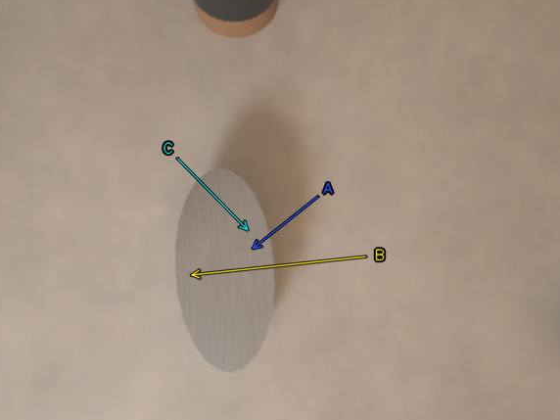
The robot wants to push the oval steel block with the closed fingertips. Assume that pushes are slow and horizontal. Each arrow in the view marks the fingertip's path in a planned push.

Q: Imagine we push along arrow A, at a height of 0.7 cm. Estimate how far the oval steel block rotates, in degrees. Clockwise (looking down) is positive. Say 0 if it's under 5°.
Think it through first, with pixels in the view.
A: The push goes from (318, 196) to (253, 248).
In the view, it goes mostly left.
The center of mass is at (226, 265).
The push's line passes through the center of mass.
Pushing left, through the center of mass, slides it with almost no turn.
Answer: 0
